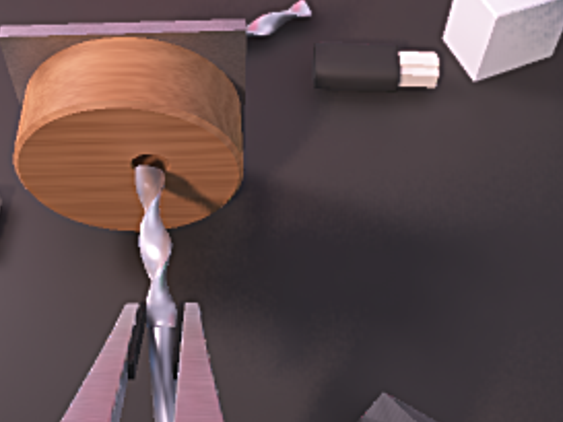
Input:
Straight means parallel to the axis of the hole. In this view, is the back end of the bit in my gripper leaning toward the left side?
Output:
No
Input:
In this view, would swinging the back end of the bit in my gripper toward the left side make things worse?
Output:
No
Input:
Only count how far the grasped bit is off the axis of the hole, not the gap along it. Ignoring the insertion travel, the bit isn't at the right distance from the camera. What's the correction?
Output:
Bring it closer to the camera.
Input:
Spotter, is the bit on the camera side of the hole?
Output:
No
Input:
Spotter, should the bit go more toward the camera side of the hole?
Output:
Yes
